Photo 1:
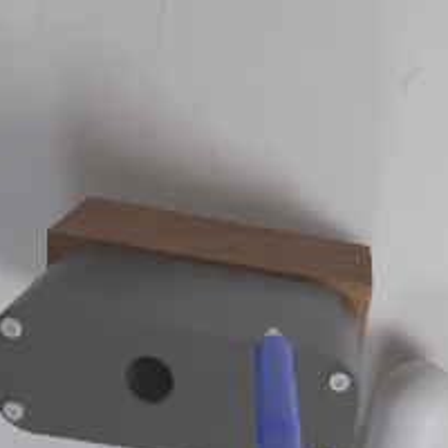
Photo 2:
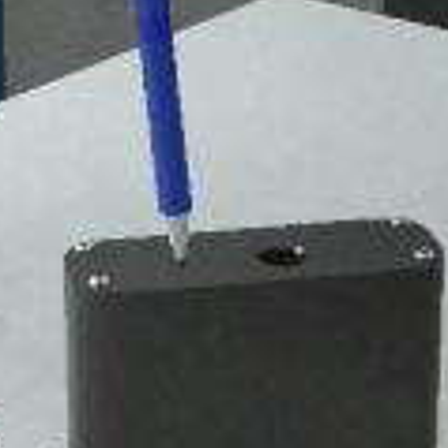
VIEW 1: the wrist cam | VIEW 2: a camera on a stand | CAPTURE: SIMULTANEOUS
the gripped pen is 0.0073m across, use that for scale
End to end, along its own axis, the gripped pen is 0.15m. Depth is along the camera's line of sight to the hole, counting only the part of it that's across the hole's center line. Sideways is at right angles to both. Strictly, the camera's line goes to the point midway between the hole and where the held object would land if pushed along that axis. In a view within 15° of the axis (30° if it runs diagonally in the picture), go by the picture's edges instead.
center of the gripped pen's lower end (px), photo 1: (272, 326)
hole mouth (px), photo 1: (148, 380)
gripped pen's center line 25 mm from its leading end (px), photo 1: (274, 372)
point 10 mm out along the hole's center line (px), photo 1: (140, 396)
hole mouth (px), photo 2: (283, 256)
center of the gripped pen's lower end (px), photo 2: (182, 272)
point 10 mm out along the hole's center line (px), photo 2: (283, 215)
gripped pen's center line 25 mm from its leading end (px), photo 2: (170, 164)
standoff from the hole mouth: 6.5 mm
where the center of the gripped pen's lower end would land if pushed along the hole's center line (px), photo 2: (182, 299)
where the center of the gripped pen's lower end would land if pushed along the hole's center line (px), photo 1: (274, 317)

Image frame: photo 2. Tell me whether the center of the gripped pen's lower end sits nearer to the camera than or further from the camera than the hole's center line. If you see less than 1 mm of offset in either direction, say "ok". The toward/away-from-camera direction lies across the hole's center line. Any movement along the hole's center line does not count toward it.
nearer

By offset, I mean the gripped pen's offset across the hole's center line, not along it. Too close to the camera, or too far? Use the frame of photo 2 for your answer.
Too close.

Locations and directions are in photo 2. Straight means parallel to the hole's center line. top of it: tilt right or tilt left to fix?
right

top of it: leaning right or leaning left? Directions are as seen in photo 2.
left

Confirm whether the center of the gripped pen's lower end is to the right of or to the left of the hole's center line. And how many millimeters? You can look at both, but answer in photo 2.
21.9 mm left

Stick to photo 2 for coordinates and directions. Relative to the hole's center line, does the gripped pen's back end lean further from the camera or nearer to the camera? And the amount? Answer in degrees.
0°

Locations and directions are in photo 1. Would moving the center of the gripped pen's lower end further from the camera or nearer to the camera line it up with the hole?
further
